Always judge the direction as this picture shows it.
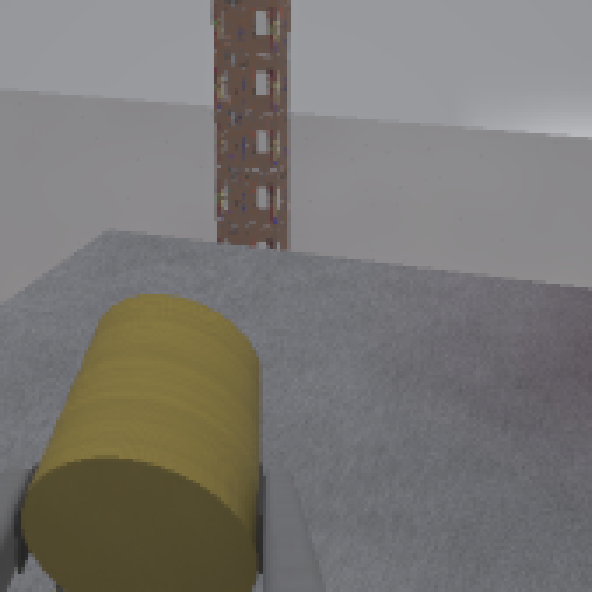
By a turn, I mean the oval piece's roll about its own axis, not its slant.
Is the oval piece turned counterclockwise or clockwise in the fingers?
Clockwise
